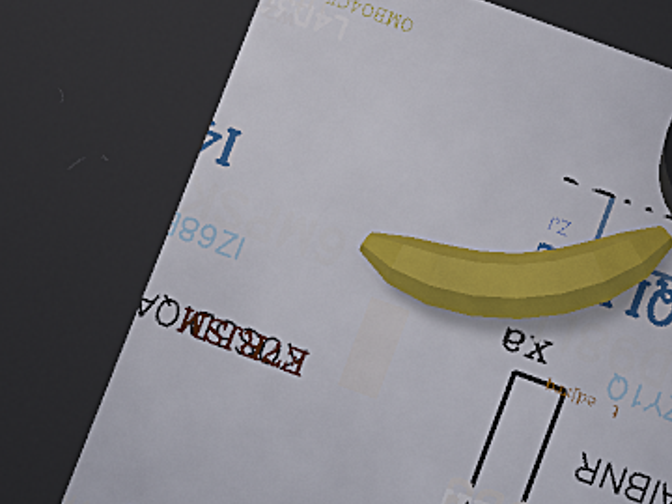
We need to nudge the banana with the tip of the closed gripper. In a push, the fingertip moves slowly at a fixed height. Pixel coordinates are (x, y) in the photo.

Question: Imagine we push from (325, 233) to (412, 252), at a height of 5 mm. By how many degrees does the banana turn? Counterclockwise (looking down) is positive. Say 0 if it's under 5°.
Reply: 0
